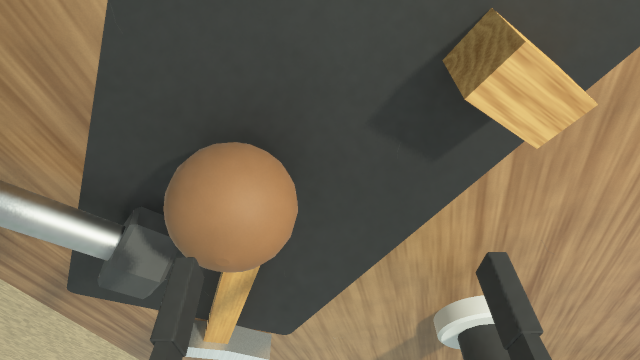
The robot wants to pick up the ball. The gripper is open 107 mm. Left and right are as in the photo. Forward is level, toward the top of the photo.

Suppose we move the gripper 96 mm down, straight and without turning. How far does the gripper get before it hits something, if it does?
About 31 mm

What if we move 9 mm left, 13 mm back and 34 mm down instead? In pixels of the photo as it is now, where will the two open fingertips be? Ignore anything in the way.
(204, 219) and (428, 215)

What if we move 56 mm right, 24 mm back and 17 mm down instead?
(342, 260) and (570, 256)

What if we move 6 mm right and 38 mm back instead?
(234, 311) and (467, 307)

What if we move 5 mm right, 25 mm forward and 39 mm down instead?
(219, 149) and (479, 145)

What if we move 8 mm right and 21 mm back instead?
(230, 293) and (482, 288)

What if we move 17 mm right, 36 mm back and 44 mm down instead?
(266, 230) and (463, 227)

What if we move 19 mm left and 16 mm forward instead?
(135, 243) and (442, 238)
